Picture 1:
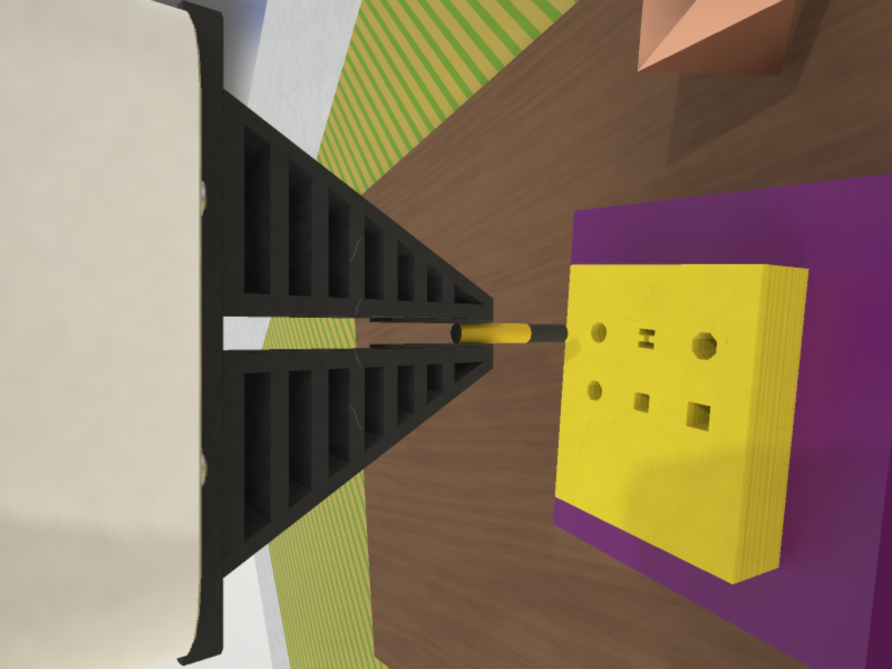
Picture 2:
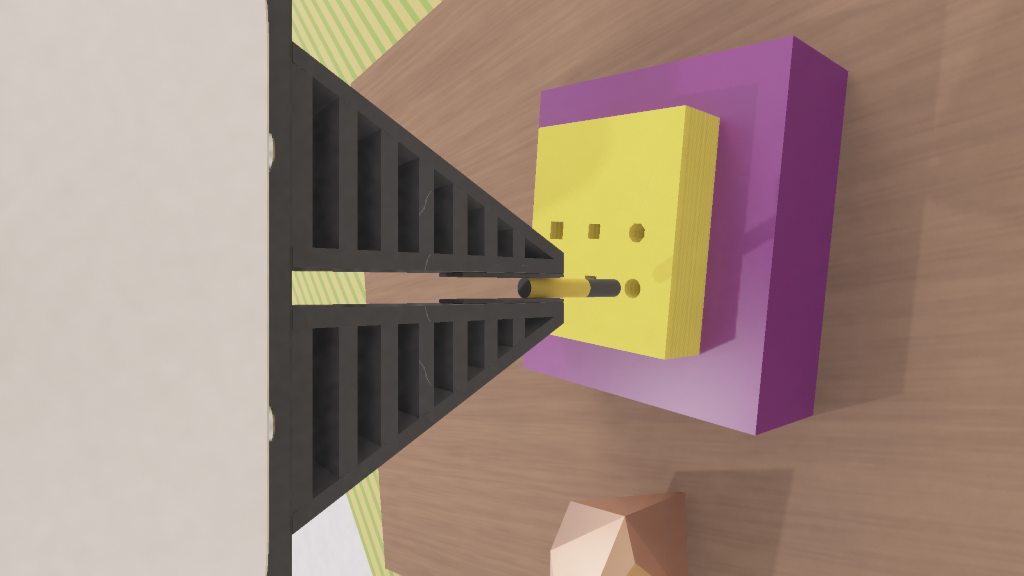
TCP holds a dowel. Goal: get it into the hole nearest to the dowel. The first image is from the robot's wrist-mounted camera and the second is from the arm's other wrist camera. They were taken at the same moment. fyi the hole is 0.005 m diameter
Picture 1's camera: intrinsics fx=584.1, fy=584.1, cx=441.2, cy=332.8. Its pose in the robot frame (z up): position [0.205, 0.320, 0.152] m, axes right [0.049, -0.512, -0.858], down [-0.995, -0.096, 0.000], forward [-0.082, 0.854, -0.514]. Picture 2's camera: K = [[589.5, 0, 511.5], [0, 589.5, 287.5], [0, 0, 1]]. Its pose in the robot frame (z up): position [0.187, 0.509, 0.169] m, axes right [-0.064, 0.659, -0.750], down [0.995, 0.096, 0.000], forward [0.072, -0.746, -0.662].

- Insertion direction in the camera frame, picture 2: [0.75, 0.00, 0.66]
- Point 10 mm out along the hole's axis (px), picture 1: (566,332)
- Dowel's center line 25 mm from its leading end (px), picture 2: (537,288)
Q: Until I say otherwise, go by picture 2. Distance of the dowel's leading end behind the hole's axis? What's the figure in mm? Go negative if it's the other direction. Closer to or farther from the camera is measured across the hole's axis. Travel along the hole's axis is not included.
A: -2
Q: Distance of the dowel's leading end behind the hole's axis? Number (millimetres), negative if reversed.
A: -2
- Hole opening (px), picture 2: (632,288)
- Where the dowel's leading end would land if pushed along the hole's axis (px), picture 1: (592,333)
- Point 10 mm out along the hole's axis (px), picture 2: (606,288)
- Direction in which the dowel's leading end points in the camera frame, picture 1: [0.86, 0.00, 0.51]
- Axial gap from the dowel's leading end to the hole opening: 10 mm
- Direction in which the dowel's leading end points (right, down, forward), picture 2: [0.75, 0.00, 0.66]
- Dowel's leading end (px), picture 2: (613,288)
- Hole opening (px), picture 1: (598,332)
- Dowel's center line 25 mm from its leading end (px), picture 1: (471,333)
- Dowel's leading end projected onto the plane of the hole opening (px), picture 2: (638,288)
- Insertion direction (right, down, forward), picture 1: [0.86, 0.00, 0.51]
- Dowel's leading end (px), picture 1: (561,333)
